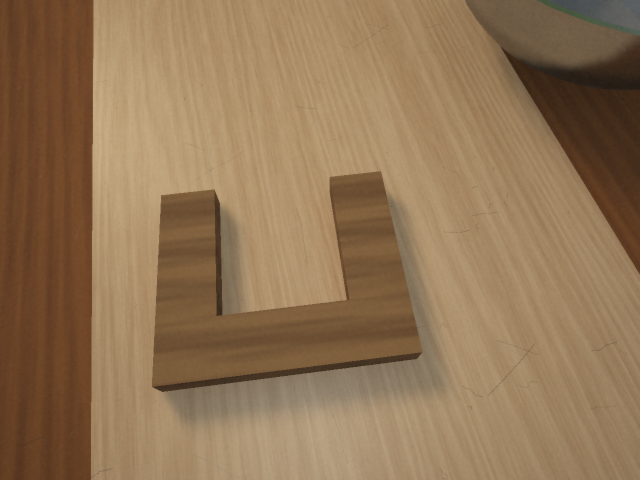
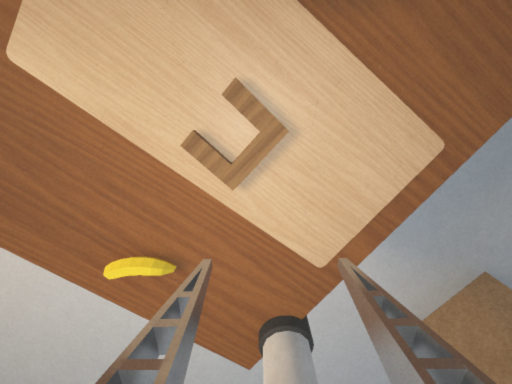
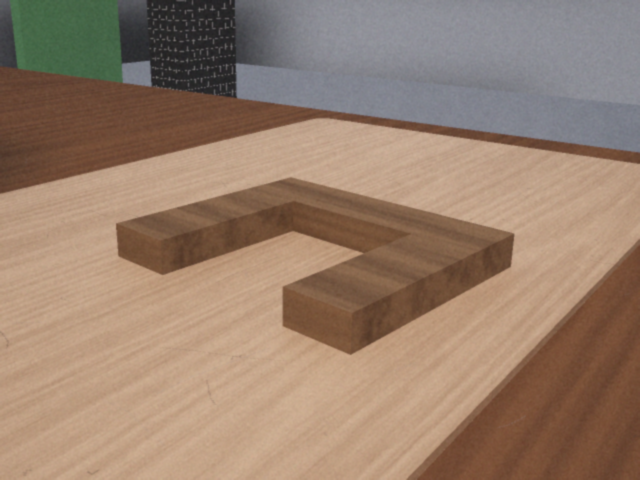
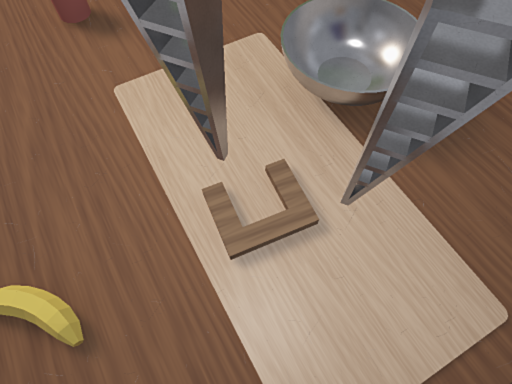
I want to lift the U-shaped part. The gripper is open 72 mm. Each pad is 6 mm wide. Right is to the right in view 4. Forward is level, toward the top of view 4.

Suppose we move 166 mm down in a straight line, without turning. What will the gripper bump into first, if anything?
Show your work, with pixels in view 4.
Path of the gripper's tip: (281, 177) to (271, 264)
Height above the table: 171 mm to 5 mm
After 160 mm, a finger hits the U-shaped part at (232, 249).
Answer: The U-shaped part
